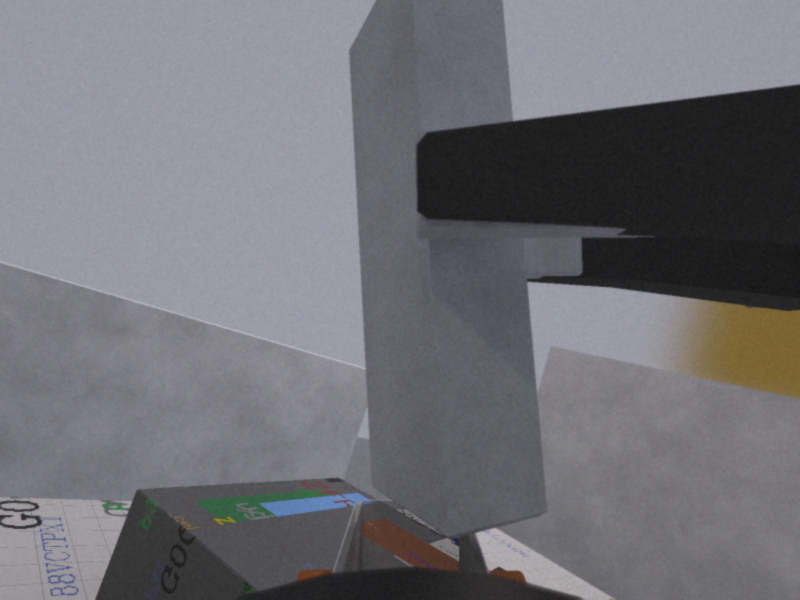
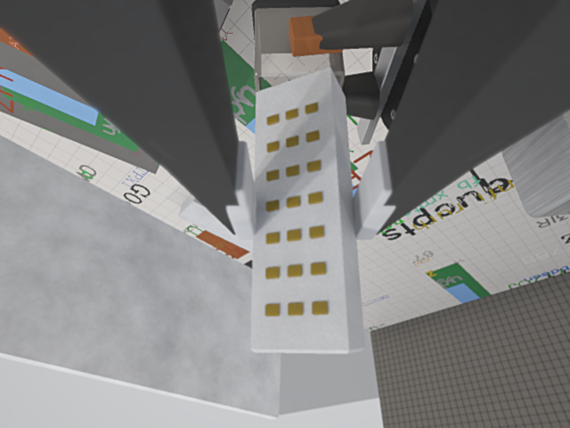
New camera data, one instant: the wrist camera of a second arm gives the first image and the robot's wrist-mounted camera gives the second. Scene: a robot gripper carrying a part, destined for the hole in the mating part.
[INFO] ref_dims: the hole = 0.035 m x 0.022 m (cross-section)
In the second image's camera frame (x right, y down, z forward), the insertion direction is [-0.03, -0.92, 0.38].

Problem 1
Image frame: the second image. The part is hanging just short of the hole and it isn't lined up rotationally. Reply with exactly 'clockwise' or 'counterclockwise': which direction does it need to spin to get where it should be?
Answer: clockwise

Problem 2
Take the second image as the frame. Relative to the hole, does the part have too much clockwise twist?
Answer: No.

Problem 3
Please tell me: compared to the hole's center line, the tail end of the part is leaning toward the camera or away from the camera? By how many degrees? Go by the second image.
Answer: Away, 3°

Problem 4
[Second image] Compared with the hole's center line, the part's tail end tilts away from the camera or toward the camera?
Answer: Away

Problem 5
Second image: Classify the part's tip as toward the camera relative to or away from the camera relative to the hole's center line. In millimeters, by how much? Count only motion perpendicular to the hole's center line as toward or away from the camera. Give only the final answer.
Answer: Toward, 8 mm

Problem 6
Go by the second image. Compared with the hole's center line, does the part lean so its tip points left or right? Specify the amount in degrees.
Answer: Right, 1°

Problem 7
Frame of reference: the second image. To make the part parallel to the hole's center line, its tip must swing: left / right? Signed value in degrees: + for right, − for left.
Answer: -1

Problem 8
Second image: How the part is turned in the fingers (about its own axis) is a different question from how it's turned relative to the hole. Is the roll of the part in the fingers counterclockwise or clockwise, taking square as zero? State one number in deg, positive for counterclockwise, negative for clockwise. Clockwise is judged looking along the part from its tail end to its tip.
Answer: 26

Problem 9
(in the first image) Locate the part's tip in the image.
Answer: (449, 502)

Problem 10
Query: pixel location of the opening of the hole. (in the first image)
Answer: (410, 532)

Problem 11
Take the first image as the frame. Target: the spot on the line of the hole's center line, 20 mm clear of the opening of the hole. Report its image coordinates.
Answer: (409, 427)

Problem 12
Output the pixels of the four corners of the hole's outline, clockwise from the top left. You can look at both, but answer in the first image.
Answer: (362, 501), (458, 501), (481, 578), (340, 577)

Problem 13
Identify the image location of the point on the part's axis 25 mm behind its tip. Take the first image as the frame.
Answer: (440, 371)

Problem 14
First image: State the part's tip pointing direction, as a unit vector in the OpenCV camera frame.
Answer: [0.06, 0.99, -0.10]

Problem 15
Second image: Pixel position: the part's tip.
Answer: (301, 92)

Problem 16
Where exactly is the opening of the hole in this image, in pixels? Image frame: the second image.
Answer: (298, 94)

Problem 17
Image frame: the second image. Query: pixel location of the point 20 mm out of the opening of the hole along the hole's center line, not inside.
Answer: (300, 131)

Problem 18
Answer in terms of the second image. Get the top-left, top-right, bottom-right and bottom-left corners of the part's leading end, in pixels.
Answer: (259, 91), (328, 67), (342, 94), (278, 113)

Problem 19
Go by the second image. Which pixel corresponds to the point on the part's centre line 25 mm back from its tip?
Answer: (302, 144)

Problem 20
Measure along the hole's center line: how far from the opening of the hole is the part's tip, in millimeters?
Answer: 6 mm

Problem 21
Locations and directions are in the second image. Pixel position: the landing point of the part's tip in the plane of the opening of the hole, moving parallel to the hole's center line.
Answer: (300, 81)

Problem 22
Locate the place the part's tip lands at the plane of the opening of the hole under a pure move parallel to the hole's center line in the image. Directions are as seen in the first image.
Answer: (450, 533)

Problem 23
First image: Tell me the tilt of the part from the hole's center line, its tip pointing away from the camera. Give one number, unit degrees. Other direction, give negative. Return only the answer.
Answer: -1

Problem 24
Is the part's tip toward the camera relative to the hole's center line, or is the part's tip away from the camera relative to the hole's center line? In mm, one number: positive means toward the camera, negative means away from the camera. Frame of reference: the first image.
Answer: 0
